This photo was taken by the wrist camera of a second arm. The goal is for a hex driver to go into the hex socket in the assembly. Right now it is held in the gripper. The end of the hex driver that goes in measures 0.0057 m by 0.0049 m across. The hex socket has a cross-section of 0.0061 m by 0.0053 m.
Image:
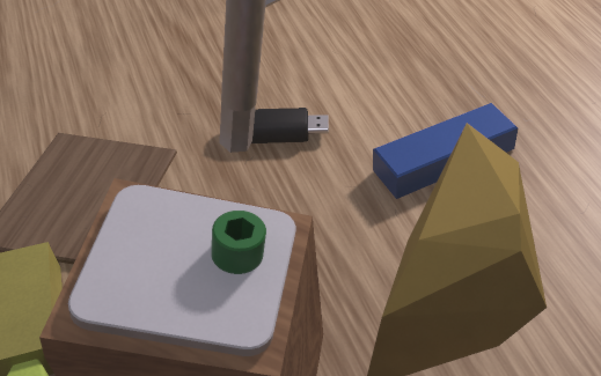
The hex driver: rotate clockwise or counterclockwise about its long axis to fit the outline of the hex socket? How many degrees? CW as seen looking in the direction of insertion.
7 degrees counterclockwise
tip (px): [235, 143]
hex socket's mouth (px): [239, 229]
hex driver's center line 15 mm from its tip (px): [240, 76]
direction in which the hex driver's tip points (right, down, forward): [-0.22, 0.67, 0.71]
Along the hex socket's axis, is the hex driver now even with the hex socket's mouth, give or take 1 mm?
no
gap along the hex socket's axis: 23.2 mm
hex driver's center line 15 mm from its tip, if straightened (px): [240, 76]
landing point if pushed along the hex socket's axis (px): [229, 227]
